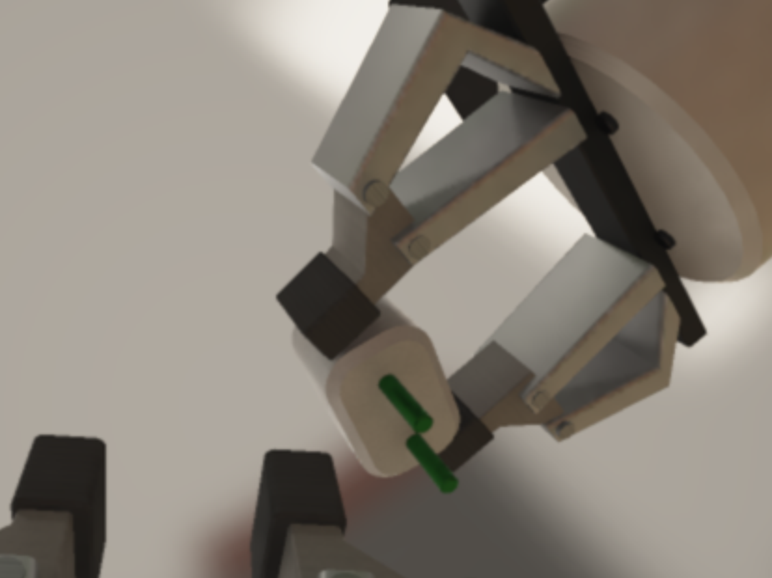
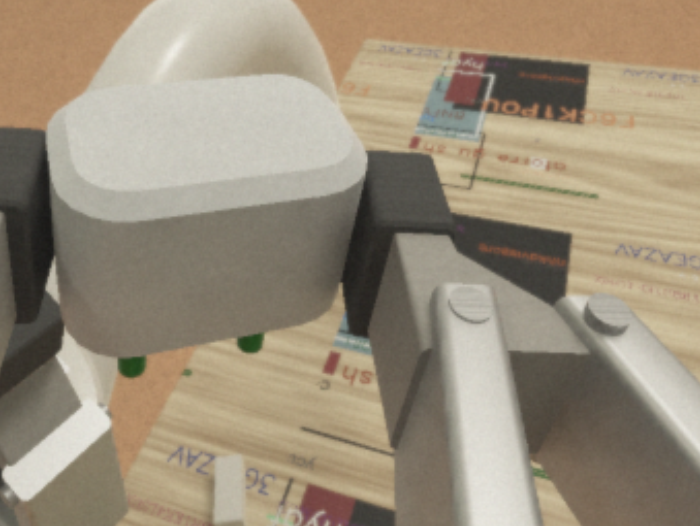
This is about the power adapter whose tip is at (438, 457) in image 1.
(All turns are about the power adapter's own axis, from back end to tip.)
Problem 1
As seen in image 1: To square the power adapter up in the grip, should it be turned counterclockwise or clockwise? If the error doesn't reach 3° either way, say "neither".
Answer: Counterclockwise
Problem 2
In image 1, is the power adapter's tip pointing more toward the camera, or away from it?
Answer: Toward
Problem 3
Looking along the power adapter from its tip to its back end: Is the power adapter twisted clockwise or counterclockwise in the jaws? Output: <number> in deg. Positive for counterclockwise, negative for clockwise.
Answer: -15.8
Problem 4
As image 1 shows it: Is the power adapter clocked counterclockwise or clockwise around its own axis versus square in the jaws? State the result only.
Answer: Clockwise
